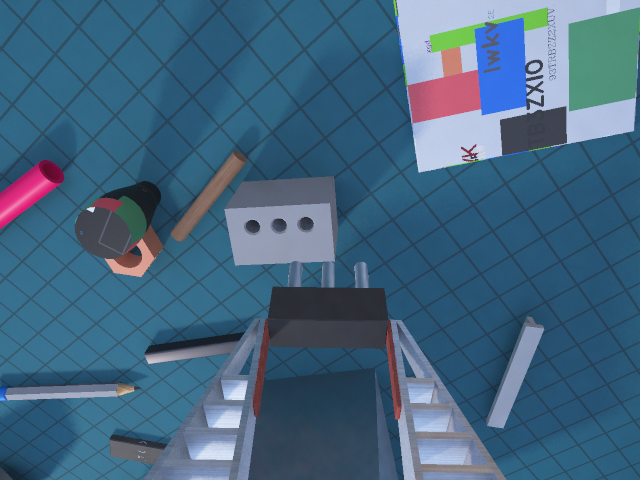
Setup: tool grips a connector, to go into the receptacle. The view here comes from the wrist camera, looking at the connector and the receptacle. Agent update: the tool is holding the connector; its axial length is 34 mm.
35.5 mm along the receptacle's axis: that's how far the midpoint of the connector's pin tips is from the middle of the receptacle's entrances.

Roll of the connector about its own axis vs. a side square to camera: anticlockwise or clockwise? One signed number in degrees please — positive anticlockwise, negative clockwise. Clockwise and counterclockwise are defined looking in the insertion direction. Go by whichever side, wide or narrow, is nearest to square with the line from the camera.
0
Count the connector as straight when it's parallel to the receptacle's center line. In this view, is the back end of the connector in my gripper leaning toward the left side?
No
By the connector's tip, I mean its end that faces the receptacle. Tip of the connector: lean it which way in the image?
Right
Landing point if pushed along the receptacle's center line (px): x=333, y=226
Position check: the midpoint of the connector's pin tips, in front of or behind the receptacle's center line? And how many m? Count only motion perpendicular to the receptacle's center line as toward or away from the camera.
In front, 0.006 m
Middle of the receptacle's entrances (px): x=279, y=225
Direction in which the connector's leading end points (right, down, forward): [0.02, -0.60, 0.80]
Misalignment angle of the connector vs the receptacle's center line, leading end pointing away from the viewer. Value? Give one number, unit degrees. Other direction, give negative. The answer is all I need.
-9
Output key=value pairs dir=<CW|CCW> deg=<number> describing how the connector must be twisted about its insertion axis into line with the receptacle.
dir=CCW deg=5
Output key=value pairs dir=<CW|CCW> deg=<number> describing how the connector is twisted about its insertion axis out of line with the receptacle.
dir=CW deg=5
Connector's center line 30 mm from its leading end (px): x=327, y=326
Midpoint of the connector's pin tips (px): x=328, y=266
